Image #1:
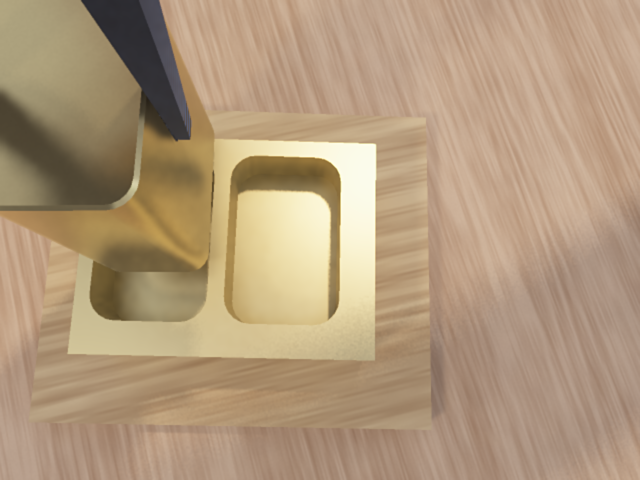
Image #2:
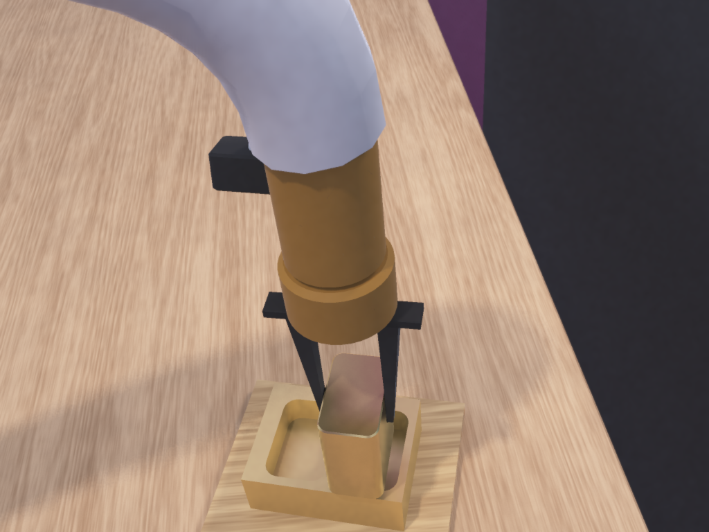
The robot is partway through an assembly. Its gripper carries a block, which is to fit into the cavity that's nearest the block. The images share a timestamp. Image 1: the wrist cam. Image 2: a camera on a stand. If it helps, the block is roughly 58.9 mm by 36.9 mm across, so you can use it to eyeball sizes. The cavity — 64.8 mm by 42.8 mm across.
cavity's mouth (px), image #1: (153, 234)
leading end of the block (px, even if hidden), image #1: (161, 193)
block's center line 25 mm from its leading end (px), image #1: (138, 167)
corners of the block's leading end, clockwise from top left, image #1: (120, 121), (213, 121), (205, 269), (106, 270)
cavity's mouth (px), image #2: (372, 447)
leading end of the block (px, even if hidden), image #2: (362, 457)
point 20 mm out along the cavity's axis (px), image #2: (370, 430)
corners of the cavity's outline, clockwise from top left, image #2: (351, 405), (410, 412), (395, 493), (331, 484)
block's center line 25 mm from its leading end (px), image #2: (359, 437)
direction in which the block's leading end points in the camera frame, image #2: [0.07, 0.69, 0.72]
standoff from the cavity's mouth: 7.8 mm
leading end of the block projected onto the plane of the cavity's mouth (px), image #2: (362, 463)
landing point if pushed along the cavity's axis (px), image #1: (167, 199)

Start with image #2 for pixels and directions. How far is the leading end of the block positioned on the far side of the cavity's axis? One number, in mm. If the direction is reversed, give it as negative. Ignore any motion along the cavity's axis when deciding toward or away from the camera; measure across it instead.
-11.9

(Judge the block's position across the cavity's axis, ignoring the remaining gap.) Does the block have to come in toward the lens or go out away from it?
out

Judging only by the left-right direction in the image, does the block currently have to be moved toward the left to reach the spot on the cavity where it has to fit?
No

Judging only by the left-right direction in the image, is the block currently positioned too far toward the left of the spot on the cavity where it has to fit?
Yes

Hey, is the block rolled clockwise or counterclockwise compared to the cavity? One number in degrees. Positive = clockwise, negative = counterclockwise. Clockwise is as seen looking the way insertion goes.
-1

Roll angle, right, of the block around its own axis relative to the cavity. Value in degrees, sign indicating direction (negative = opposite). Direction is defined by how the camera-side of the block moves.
1

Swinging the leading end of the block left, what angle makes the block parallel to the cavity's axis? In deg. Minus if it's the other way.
-1

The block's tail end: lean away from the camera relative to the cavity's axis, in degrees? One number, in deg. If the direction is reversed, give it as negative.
-3
